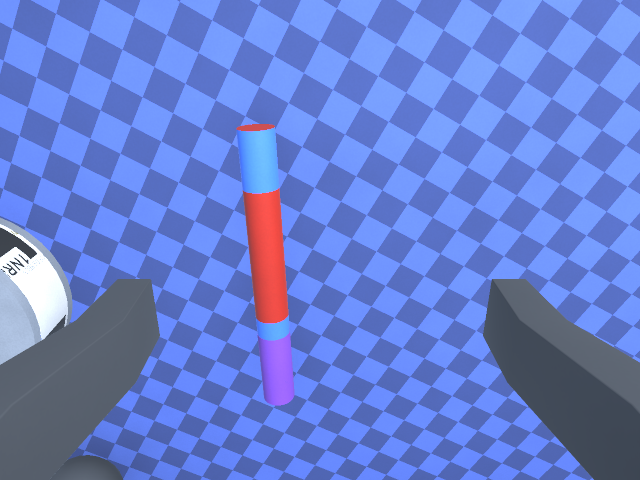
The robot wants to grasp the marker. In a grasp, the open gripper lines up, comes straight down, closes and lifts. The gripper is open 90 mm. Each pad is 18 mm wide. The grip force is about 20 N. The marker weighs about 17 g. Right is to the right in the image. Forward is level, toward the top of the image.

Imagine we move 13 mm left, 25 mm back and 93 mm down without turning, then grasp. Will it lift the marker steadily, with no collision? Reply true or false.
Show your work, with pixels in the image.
Open fingertips: [196, 248] and [388, 248]
Their height above the table: 4 mm
Way in: clear.
The fingers overlap it by 12 mm from their tips.
Width at the pads: 17 mm
Once gripped, the pads press on it head-on.
Weight: about 17 g
Center of mass: [268, 278], 13 mm horizontally from the middle of where it's gripped
The pads can hold that.
Answer: true
